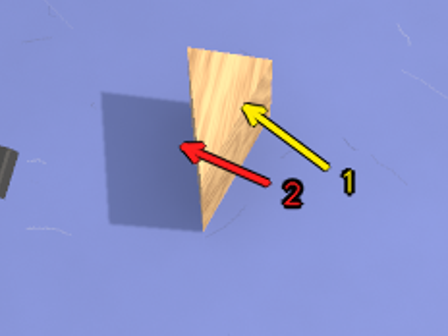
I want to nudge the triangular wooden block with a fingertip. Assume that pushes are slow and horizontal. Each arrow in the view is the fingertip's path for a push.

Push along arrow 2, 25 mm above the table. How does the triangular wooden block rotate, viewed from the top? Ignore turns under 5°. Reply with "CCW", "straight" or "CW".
CW

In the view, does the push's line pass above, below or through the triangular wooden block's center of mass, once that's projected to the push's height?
Below it

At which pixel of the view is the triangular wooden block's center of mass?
(221, 122)
